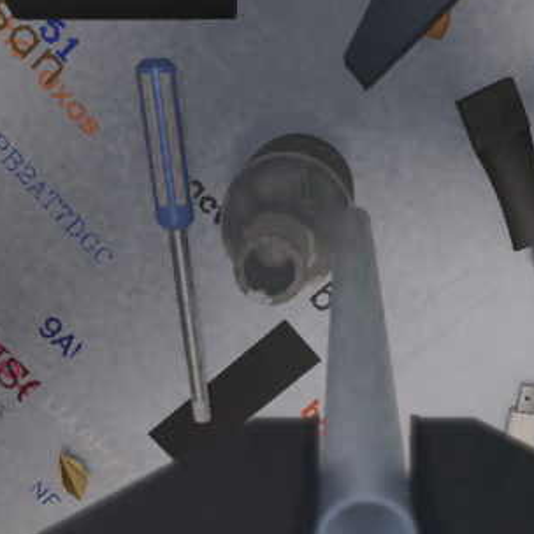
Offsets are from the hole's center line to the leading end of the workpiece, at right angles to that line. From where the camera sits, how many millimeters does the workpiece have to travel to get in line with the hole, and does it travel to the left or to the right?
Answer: 21 mm, to the left
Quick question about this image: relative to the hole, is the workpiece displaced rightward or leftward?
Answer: It's displaced rightward.
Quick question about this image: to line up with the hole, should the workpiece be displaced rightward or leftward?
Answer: It should be displaced leftward.
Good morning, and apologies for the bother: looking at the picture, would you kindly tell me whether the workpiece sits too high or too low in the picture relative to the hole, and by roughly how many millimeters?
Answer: Too high, by 13 mm
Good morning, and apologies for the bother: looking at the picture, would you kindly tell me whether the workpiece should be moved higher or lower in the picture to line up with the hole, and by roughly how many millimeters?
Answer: Lower, by 13 mm
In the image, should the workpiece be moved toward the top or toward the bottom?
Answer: Bottom
